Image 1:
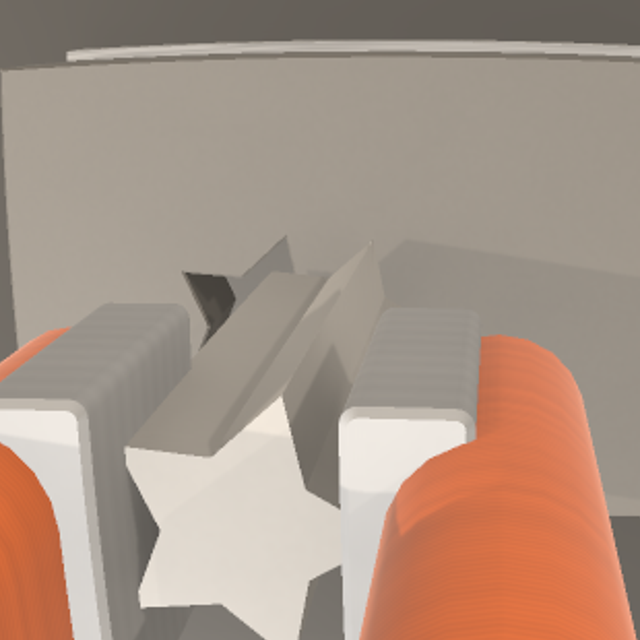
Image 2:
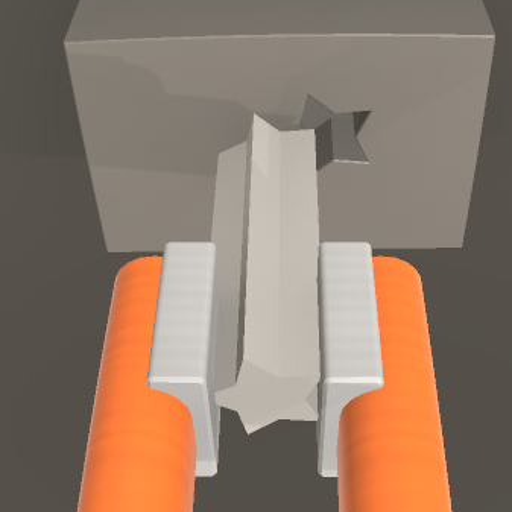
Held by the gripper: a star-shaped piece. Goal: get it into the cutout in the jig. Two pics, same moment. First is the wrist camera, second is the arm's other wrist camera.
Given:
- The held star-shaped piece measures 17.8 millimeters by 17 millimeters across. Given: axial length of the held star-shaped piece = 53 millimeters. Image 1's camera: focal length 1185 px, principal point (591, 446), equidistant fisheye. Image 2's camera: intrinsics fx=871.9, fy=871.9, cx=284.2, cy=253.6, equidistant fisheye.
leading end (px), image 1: (344, 324)
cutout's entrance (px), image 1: (259, 326)
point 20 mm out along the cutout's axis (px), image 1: (218, 380)
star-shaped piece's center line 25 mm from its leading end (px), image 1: (307, 397)
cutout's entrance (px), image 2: (324, 138)
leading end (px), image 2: (271, 153)
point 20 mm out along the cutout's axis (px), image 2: (329, 213)
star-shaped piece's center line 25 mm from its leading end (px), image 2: (269, 253)
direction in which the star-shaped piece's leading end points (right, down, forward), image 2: [0.00, -0.71, 0.70]
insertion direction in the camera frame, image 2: [0.00, -0.71, 0.70]
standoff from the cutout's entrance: 3.1 mm
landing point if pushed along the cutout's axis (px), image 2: (271, 142)
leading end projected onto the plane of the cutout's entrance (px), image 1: (348, 317)
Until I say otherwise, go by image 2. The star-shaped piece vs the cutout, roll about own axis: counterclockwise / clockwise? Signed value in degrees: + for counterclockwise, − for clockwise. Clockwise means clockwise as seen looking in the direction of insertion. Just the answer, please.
-1
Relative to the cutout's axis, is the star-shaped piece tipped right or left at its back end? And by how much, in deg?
0 deg
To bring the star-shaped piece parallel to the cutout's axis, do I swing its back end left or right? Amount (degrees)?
0 deg
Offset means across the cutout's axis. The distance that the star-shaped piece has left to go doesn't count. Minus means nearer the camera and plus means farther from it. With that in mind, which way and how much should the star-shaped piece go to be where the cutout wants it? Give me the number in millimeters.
-0.9 mm
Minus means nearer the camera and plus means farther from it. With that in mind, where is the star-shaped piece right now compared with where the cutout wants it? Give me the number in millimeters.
+0.9 mm
